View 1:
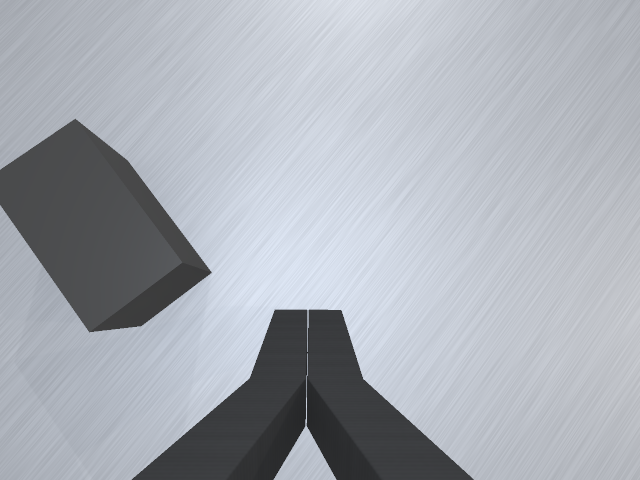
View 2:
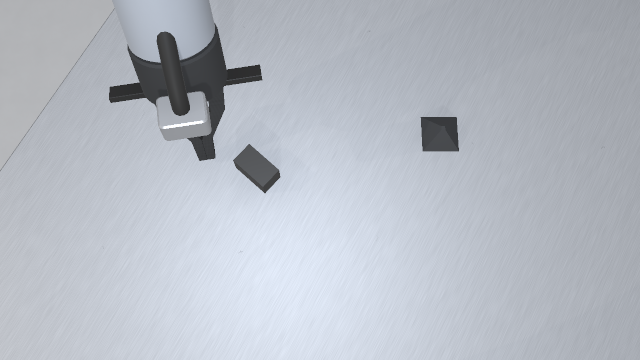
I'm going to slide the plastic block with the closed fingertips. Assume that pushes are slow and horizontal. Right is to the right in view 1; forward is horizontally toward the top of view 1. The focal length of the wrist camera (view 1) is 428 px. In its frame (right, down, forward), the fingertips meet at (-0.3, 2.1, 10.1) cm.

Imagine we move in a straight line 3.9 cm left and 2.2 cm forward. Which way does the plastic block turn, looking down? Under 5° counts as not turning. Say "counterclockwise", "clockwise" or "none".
counterclockwise

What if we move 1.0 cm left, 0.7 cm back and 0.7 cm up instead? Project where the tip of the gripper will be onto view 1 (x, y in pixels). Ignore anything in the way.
(262, 365)
